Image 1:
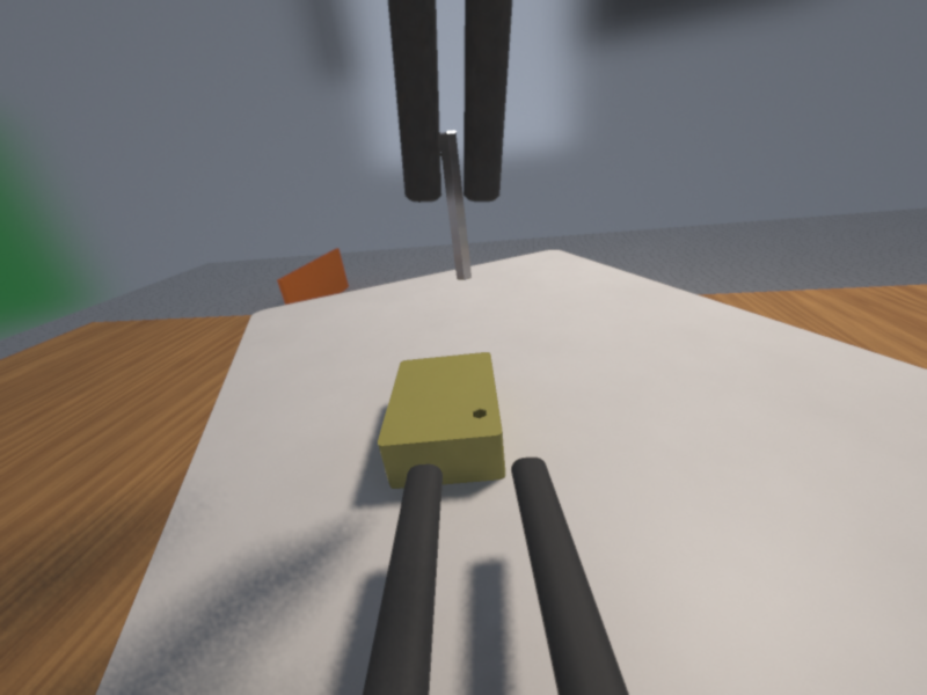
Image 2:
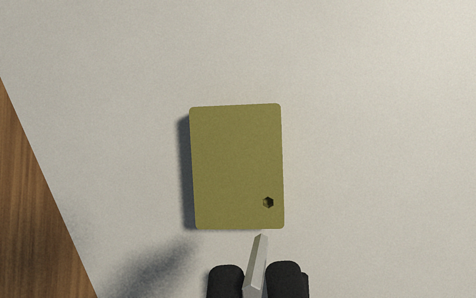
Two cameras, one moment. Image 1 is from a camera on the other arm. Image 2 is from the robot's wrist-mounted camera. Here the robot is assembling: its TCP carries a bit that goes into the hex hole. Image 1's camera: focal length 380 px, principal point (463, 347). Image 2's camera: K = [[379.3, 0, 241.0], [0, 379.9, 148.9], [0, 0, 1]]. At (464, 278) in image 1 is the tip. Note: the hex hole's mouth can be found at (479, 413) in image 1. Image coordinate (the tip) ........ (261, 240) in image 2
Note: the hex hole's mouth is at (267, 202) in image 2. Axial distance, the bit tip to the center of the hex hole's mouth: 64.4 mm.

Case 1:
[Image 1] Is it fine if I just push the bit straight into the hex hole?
Yes. It's lined up and straight, so slide it straight in.
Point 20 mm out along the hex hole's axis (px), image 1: (475, 376)
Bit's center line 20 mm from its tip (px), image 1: (457, 224)
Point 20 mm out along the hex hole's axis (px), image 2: (266, 211)
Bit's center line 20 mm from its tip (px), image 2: (258, 258)
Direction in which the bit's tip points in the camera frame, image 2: [0.12, -0.10, 0.99]
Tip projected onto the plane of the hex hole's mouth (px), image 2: (268, 202)
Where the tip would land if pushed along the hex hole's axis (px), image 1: (479, 413)
